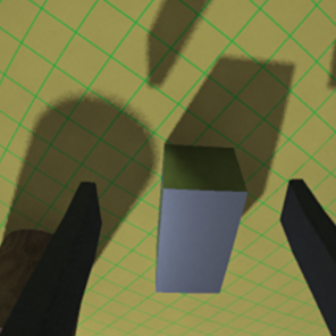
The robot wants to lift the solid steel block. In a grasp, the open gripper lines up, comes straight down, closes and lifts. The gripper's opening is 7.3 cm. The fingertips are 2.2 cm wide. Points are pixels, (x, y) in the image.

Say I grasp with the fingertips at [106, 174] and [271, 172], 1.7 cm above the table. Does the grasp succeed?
Yes.
